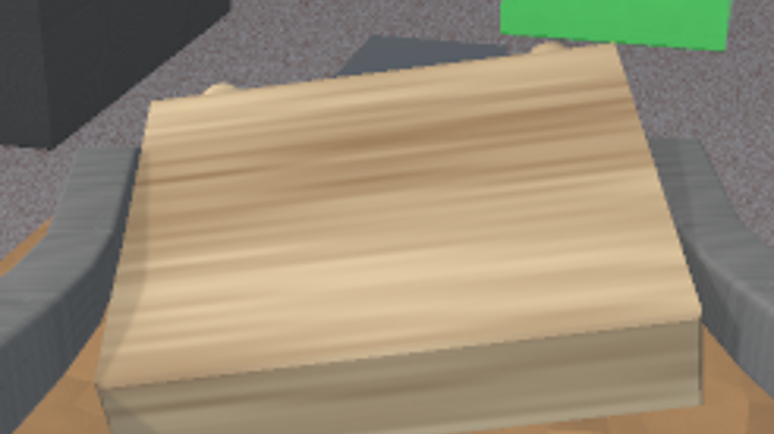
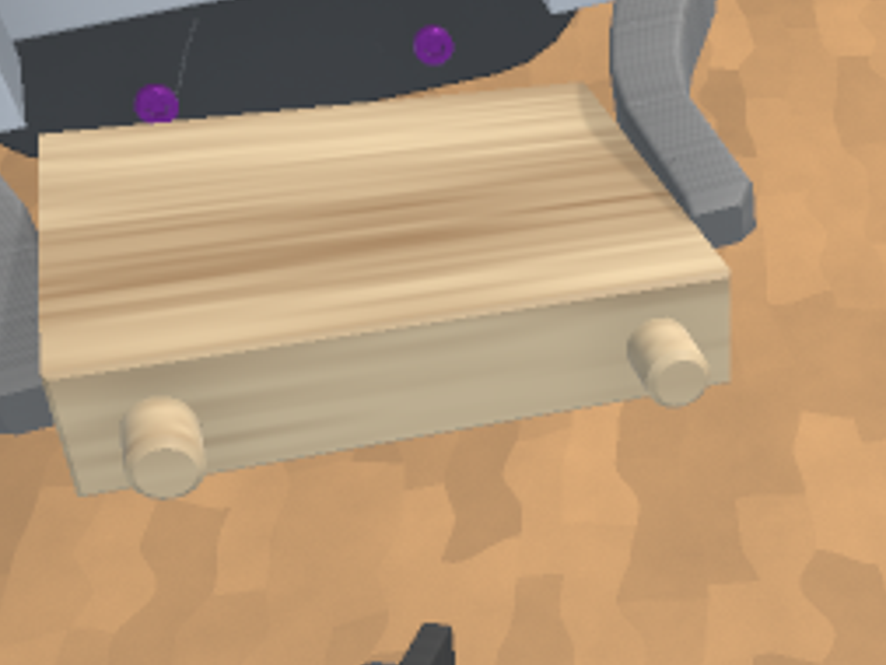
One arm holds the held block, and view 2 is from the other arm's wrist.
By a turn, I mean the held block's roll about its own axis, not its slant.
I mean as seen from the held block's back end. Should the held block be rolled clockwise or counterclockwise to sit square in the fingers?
clockwise
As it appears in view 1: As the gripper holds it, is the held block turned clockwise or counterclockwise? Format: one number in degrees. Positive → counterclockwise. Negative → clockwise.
+7
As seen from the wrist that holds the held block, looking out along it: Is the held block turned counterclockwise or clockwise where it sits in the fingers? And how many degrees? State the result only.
counterclockwise, 7 deg
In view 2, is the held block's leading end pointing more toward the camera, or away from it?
toward
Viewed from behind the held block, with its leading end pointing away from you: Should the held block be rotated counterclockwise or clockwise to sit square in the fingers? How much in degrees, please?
clockwise, 7 deg
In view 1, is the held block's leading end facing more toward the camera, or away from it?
away
